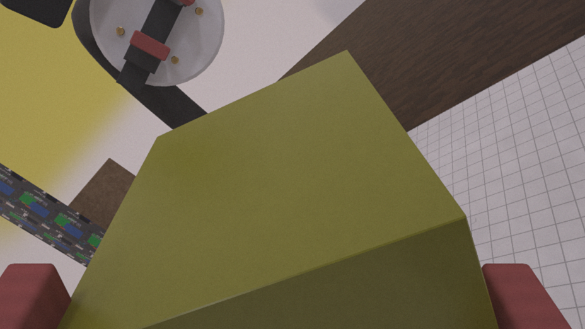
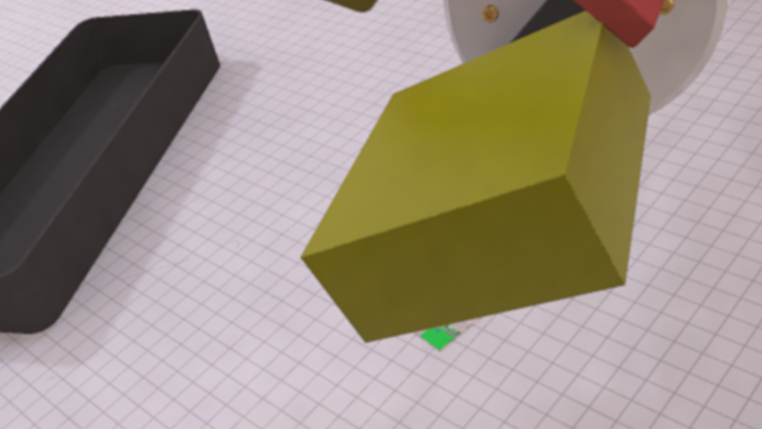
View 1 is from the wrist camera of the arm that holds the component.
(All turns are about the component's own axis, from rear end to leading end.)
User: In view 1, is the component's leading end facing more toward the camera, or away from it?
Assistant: Away

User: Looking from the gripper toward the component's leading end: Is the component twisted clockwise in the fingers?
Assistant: No

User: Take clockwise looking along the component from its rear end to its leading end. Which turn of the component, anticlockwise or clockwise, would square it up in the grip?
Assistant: Clockwise
